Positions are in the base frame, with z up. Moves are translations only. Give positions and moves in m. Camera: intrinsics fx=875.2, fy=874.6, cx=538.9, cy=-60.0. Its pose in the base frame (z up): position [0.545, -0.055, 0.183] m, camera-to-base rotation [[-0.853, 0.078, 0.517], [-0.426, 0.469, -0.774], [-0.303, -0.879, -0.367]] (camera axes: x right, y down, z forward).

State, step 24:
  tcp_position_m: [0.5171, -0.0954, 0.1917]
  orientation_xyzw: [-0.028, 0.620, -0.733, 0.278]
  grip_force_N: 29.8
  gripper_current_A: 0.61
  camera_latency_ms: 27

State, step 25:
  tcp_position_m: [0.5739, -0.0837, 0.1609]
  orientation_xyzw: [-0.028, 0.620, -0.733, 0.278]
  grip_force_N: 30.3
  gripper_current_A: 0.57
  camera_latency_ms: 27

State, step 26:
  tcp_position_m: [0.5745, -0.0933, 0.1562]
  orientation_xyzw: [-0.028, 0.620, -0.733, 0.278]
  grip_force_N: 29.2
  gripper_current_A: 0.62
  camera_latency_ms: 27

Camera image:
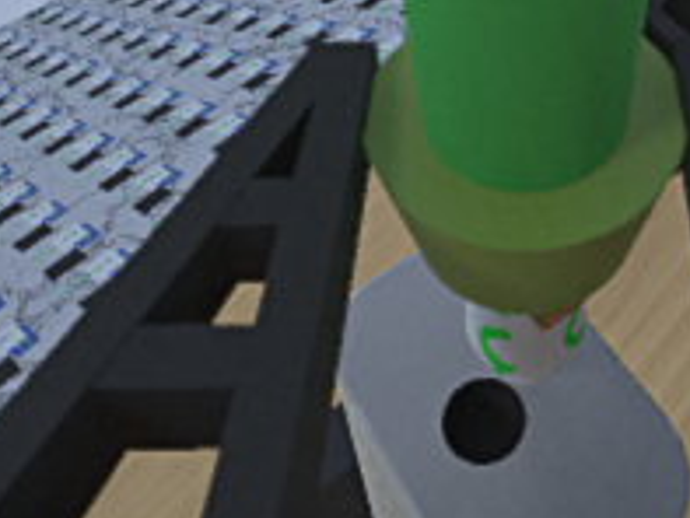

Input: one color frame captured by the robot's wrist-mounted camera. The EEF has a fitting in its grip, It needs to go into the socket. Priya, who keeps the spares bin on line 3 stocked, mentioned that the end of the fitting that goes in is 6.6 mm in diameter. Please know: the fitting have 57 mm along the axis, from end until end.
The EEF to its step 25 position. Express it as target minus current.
[-0.0006, 0.0096, 0.0047]

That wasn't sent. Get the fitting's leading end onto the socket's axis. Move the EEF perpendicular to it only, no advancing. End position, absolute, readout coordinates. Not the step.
[0.5761, -0.0889, 0.1564]
